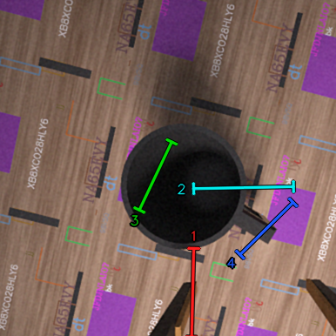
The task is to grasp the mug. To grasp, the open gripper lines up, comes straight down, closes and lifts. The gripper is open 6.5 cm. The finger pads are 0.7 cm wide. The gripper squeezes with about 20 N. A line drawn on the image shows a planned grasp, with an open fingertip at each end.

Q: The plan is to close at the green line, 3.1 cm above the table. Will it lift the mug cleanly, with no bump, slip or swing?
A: No
